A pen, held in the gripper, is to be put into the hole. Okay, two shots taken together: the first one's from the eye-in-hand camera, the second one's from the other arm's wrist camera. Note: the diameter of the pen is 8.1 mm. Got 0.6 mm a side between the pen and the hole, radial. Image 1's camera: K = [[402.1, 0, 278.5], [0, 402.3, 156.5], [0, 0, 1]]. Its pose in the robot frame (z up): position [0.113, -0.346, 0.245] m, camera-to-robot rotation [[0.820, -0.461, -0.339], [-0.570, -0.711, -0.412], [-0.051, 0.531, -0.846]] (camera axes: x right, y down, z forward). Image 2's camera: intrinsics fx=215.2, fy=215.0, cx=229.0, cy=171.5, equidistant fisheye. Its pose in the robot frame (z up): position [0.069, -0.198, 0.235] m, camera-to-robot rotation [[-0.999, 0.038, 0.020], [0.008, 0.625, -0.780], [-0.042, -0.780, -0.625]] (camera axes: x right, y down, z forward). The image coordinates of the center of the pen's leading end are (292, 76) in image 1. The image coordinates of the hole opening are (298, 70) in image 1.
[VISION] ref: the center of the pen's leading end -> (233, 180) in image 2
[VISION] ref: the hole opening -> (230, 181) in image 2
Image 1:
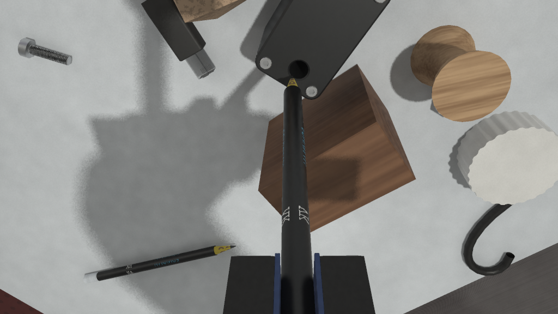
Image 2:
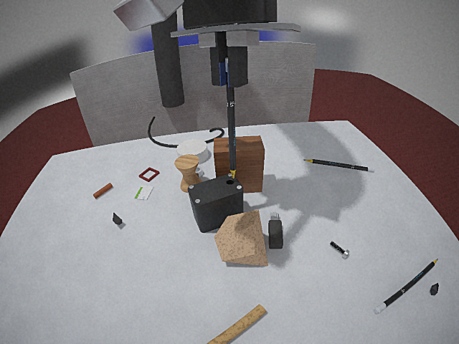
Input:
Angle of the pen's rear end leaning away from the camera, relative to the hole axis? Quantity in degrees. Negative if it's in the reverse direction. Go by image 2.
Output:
4
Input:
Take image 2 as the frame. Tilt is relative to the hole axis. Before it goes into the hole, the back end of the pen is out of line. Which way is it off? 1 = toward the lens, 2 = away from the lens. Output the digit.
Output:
2
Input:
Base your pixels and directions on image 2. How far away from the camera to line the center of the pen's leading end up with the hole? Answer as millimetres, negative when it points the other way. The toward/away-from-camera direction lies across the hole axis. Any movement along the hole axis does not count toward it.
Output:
0
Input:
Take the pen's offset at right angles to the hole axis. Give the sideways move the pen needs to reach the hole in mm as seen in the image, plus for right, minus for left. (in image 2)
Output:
-4 mm
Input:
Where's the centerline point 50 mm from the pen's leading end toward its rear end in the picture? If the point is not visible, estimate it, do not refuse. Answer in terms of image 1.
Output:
(293, 130)
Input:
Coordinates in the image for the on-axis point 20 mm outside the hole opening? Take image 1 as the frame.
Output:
(298, 86)
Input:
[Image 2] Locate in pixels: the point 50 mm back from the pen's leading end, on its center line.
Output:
(232, 145)
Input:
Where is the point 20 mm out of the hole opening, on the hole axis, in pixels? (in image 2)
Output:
(229, 169)
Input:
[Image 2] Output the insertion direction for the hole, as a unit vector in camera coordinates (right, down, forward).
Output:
[0.04, 0.78, 0.62]
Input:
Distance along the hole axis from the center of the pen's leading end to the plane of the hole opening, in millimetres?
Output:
1 mm
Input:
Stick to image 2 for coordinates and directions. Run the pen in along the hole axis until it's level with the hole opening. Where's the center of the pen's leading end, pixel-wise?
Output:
(233, 181)
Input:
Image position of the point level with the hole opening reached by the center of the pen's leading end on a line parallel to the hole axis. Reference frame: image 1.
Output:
(292, 75)
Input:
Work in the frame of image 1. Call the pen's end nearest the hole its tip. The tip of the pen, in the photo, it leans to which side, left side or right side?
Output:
left
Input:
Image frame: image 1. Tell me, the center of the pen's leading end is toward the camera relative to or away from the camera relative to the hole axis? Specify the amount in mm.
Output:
away, 3 mm
